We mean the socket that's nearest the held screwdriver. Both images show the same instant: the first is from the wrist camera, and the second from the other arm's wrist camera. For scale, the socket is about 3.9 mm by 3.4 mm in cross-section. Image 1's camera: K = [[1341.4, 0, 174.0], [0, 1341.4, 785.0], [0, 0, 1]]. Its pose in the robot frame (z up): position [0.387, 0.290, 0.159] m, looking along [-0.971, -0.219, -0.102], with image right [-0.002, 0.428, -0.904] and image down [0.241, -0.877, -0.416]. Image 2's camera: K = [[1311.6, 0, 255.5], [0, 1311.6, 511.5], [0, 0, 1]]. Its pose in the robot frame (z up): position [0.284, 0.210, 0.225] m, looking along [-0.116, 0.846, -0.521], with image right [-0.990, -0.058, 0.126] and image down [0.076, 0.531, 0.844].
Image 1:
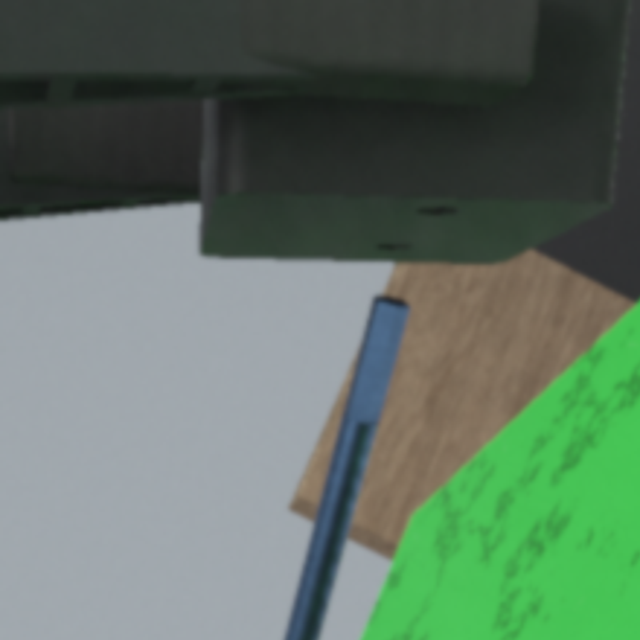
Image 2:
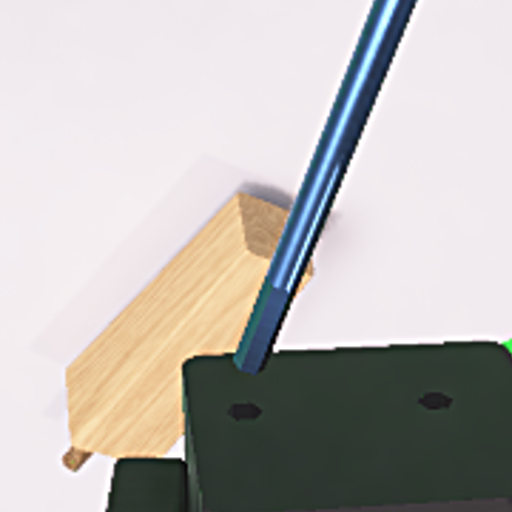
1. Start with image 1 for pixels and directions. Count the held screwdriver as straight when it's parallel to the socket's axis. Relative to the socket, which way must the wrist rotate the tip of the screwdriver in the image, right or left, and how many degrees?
Left, 13 degrees
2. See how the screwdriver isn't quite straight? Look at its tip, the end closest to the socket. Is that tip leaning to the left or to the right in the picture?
Right
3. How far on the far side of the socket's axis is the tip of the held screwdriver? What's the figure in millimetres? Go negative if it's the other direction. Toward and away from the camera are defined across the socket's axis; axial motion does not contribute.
-0.6
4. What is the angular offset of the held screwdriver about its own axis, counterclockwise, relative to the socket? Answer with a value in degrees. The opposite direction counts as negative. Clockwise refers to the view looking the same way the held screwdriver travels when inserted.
-8
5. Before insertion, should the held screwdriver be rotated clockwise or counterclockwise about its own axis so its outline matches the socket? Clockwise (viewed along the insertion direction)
counterclockwise
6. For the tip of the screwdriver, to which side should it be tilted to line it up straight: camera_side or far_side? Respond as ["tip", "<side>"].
["tip", "far_side"]
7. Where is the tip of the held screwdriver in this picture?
[392, 299]
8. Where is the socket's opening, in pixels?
[438, 211]
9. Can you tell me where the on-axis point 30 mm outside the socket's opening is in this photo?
[414, 581]
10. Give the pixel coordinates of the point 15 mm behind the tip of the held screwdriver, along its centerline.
[346, 472]
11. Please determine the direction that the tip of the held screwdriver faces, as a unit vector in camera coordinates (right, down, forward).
[0.19, -0.84, -0.51]
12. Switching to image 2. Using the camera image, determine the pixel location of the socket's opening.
[244, 411]
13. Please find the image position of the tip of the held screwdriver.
[248, 365]
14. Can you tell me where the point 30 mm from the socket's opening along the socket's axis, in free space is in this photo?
[242, 114]
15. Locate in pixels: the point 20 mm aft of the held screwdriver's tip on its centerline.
[320, 185]
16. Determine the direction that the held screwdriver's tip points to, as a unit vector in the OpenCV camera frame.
[-0.32, 0.71, 0.63]
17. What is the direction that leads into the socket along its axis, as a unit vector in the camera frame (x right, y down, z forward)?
[0.00, 0.83, 0.56]
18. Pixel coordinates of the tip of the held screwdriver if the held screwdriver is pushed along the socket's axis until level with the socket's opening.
[248, 428]
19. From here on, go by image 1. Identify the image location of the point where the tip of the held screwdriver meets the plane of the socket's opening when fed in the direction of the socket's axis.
[397, 210]
